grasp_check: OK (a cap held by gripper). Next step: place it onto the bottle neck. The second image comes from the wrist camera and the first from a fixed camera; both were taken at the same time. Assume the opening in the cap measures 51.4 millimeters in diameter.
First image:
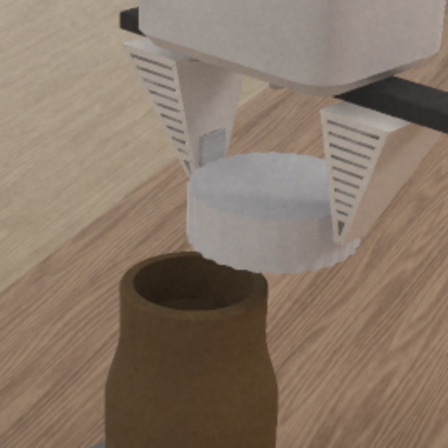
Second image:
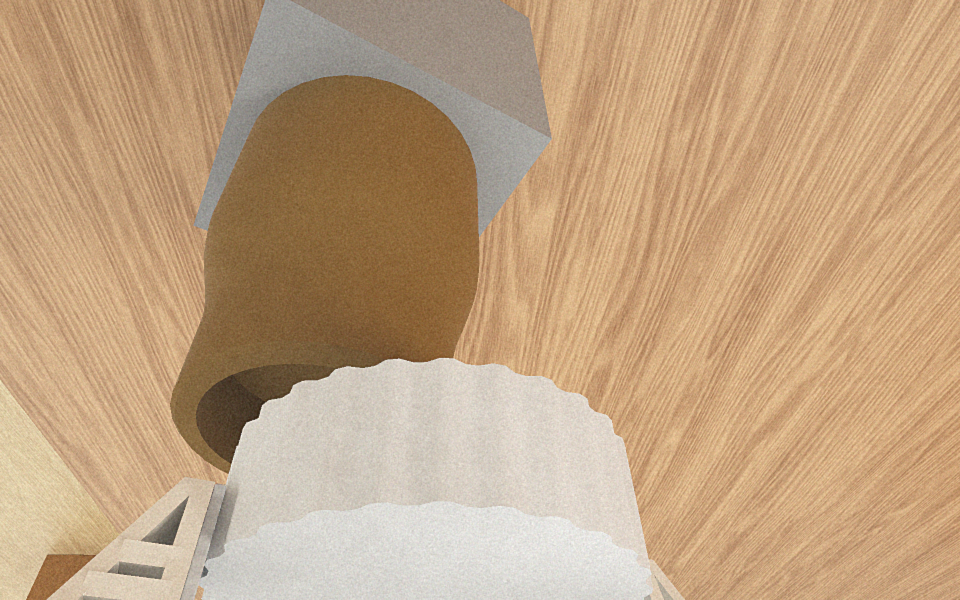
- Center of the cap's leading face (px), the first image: [272, 235]
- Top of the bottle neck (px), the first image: [193, 282]
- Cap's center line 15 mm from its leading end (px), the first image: [275, 192]
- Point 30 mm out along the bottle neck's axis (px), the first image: [195, 198]
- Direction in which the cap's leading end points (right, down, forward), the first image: [0.00, 0.84, 0.55]
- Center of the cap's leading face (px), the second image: [434, 478]
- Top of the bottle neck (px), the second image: [314, 434]
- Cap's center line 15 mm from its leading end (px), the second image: [430, 582]
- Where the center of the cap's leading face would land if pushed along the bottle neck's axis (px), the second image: [437, 392]
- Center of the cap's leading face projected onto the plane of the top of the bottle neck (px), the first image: [270, 278]
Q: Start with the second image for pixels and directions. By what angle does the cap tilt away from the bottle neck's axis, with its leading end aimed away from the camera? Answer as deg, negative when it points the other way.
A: 0
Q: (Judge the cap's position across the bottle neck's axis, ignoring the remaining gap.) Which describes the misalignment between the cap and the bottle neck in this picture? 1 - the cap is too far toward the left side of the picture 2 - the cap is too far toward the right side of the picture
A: 2
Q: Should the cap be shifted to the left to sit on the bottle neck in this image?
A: Yes
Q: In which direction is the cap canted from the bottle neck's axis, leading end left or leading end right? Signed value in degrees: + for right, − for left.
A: 0
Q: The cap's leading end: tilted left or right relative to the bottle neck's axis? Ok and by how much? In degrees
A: 0 deg
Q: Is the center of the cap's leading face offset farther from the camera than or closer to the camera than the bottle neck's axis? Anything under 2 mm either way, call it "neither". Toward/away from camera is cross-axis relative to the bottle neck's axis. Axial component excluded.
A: Closer
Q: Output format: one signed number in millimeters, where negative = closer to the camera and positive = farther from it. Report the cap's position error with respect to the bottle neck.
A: -16.3
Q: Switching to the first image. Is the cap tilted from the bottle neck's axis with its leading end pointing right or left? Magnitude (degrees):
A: 0 deg
